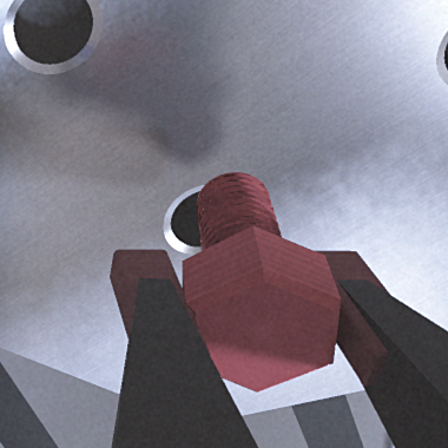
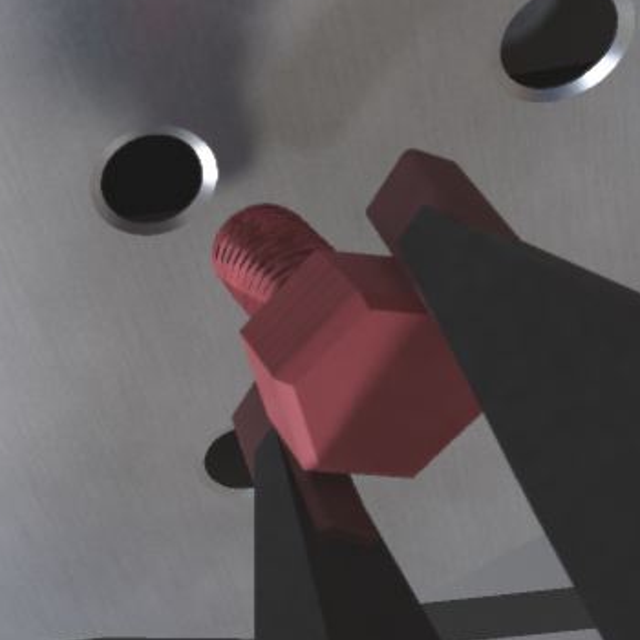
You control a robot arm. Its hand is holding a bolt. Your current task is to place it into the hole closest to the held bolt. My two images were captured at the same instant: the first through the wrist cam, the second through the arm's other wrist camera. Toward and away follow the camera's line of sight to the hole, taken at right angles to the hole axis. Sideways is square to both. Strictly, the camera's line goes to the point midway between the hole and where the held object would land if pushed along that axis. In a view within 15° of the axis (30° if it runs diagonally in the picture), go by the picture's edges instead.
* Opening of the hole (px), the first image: (206, 220)
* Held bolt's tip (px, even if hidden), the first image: (232, 201)
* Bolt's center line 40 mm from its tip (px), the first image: (254, 308)
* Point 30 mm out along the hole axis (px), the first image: (243, 291)
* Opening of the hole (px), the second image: (152, 182)
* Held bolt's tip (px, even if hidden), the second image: (258, 247)
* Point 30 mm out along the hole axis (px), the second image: (185, 279)
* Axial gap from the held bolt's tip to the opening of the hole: 1.57 cm
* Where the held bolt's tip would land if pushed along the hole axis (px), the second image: (236, 199)
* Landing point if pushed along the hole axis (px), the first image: (212, 168)
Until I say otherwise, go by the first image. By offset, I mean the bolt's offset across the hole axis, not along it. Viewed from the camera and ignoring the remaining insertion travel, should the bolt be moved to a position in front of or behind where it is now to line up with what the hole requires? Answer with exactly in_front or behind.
behind
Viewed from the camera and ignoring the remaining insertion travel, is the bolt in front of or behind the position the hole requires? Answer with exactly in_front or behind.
in_front
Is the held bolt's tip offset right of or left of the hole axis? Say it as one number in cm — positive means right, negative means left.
+0.73
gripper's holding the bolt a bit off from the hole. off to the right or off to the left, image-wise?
to the right
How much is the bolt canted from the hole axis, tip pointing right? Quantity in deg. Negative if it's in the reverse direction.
+9
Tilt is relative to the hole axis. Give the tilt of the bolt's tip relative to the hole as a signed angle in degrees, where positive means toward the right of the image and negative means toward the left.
+9°
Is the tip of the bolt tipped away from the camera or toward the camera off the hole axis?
Away
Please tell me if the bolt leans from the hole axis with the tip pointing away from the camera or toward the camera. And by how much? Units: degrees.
Away, 7°
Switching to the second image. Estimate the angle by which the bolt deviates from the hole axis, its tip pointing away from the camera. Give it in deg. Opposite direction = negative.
+8
